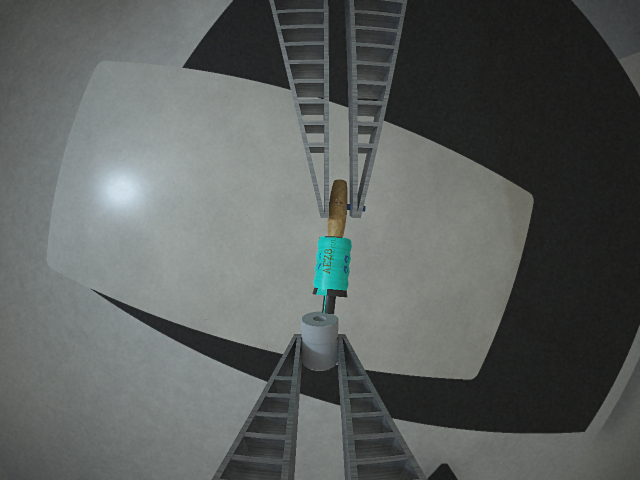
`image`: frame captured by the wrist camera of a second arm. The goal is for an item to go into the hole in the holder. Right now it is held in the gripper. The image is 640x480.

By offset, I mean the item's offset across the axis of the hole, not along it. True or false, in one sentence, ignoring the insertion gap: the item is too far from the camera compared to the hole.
False, it is not too far from the camera.

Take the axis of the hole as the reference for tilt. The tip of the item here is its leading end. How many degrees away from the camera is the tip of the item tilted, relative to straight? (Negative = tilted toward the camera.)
-20°

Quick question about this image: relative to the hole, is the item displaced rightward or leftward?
It's displaced rightward.

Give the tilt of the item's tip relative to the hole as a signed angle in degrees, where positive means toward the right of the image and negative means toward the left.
-5°
